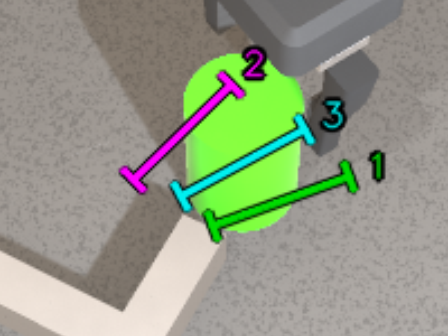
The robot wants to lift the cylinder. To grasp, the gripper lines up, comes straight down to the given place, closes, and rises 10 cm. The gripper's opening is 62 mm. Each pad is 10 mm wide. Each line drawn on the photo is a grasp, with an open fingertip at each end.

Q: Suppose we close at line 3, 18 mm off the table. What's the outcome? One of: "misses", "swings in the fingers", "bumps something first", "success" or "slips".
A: success
